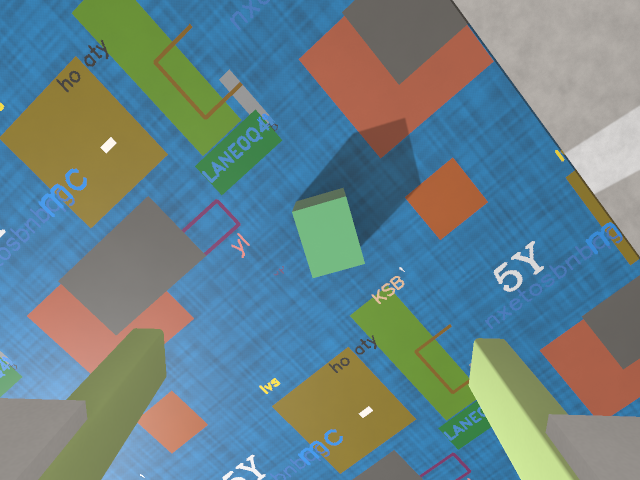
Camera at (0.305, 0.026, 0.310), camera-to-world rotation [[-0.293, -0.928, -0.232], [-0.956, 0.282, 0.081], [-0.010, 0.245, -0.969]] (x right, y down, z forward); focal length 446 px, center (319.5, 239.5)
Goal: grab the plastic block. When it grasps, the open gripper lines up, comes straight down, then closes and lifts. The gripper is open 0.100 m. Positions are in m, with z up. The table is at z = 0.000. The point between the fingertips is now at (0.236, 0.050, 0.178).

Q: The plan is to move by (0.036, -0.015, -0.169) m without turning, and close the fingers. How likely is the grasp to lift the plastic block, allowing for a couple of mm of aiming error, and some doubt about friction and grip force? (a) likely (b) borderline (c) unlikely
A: c
